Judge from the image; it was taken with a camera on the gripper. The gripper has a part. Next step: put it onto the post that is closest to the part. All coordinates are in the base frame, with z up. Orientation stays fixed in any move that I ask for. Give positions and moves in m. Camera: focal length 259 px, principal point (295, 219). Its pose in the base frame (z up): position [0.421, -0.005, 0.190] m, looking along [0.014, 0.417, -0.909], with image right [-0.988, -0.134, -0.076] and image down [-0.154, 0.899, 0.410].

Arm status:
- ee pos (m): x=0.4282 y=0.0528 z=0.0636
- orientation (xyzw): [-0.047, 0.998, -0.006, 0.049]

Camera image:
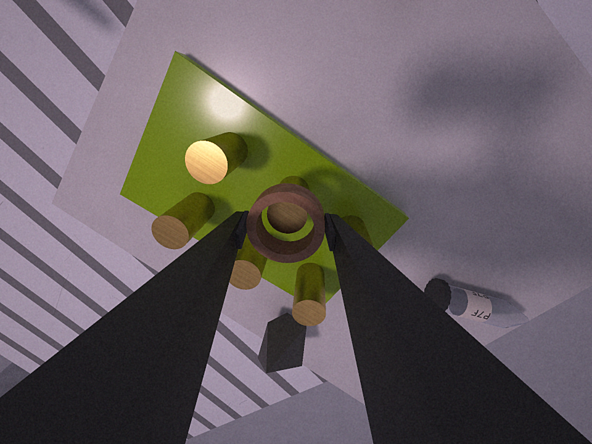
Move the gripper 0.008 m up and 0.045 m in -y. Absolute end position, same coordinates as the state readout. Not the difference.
x=0.4282 y=0.0078 z=0.0716
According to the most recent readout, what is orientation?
[-0.047, 0.998, -0.006, 0.049]
